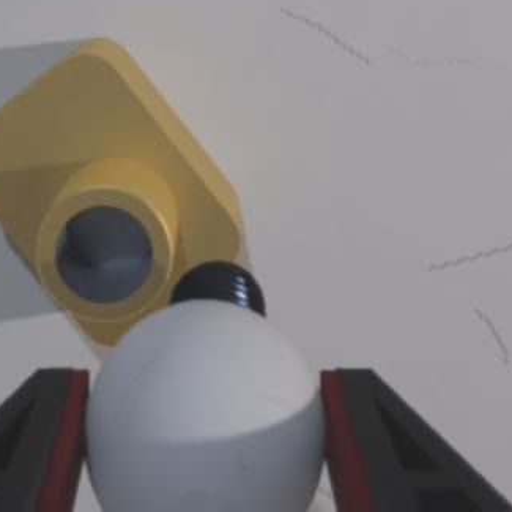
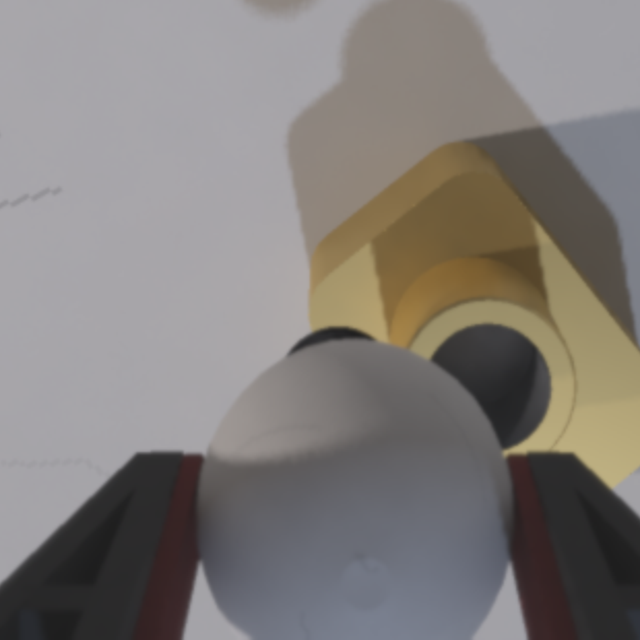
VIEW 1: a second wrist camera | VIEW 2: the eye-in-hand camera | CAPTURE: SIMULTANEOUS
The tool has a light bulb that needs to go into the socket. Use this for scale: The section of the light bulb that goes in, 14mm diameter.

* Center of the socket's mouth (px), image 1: [103, 254]
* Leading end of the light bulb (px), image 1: [218, 305]
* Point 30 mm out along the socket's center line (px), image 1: [74, 343]
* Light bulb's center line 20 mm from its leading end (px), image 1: [210, 380]
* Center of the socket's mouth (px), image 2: [487, 388]
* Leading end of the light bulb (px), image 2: [337, 387]
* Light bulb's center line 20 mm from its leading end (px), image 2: [348, 460]
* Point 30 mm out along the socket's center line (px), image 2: [526, 512]
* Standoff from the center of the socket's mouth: 9.3 mm
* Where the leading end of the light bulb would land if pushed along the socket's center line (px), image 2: [336, 356]
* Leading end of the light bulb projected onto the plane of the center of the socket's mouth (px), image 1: [218, 280]

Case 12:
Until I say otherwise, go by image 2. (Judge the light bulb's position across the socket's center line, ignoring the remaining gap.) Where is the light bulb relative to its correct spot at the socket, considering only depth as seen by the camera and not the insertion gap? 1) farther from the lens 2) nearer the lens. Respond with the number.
2

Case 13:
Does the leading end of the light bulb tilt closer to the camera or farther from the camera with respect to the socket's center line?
Farther

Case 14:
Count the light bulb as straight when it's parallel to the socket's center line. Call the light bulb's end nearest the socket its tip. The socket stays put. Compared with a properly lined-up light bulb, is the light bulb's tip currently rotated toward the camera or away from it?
The tip is rotated 2.3° away from the camera.

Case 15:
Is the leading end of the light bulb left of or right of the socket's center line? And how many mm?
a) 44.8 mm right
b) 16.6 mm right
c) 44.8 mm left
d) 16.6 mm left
d

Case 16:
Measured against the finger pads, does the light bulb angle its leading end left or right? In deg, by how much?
3.6° left

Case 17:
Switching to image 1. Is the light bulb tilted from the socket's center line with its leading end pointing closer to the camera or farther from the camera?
Closer

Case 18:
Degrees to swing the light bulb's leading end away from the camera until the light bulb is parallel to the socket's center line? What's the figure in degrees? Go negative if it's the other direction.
3.1
